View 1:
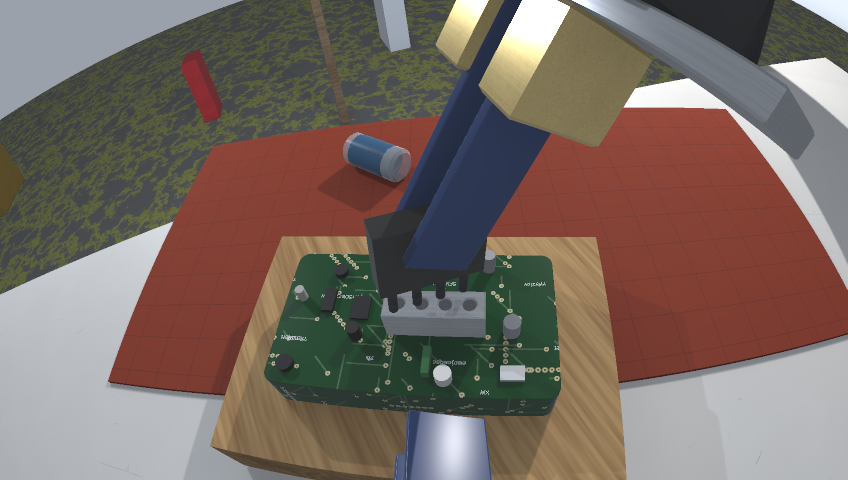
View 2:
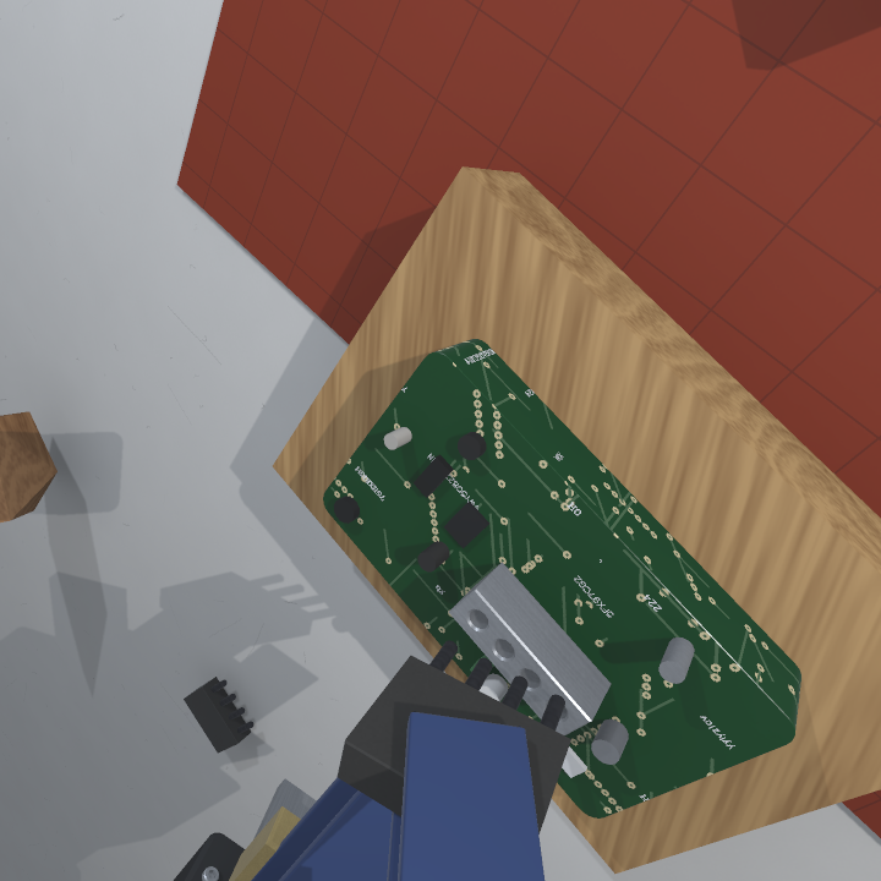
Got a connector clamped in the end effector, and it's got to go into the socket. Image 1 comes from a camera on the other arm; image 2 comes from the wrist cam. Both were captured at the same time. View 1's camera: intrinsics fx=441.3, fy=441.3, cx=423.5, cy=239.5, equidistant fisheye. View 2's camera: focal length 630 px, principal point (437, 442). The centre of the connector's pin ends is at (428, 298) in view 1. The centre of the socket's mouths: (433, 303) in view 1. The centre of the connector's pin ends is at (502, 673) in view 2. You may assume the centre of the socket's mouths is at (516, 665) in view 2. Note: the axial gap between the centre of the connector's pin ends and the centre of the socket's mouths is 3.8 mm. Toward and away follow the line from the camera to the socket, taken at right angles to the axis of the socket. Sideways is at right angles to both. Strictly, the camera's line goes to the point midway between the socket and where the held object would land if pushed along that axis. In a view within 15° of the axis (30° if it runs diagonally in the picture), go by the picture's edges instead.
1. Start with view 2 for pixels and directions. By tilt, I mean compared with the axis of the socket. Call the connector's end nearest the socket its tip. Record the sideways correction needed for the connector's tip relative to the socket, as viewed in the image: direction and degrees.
Right, 5.9°

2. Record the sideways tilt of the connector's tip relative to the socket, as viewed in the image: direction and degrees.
Left, 5.9°

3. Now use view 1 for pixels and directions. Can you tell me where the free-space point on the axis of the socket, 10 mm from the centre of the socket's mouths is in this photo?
(430, 286)

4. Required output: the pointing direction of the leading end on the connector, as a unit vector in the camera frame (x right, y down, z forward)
[0.02, 0.72, 0.69]

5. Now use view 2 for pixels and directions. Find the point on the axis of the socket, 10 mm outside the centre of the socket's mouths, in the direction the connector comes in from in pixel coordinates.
(494, 694)

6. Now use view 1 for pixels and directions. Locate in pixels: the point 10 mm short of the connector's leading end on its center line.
(428, 278)

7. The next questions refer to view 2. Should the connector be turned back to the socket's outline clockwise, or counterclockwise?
clockwise

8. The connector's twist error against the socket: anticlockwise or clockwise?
The twist error is anticlockwise.

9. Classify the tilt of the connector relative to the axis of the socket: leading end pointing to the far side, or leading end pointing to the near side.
Far side

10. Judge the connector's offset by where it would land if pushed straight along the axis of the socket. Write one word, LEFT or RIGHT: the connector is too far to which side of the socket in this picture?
LEFT

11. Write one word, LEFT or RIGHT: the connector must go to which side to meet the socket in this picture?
RIGHT

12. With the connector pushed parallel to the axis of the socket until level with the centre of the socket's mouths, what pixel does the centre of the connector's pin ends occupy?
(510, 662)

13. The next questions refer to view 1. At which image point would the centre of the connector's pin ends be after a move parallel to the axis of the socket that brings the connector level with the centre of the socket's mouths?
(430, 305)

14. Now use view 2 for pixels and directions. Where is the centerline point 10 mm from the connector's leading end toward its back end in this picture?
(485, 705)

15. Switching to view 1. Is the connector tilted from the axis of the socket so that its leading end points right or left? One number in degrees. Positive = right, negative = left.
-6.0

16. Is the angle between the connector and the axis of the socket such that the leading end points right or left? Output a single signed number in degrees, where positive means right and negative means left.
-6.0

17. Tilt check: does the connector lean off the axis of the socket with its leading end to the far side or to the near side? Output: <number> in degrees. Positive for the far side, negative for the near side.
-4.0

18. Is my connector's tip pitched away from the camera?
No.
